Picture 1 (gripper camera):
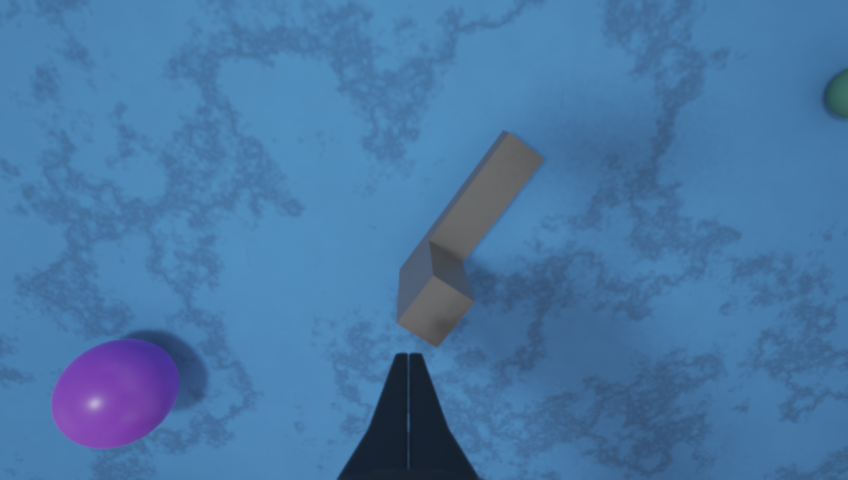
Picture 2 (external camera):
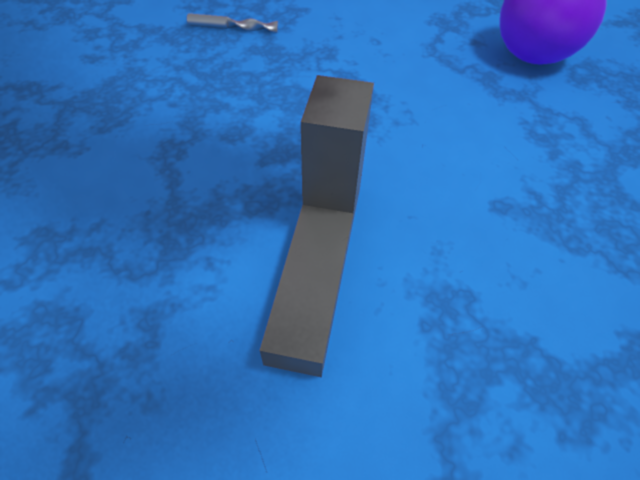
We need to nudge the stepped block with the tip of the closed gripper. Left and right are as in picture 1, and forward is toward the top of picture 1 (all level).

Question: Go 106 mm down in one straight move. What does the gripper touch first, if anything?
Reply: The stepped block
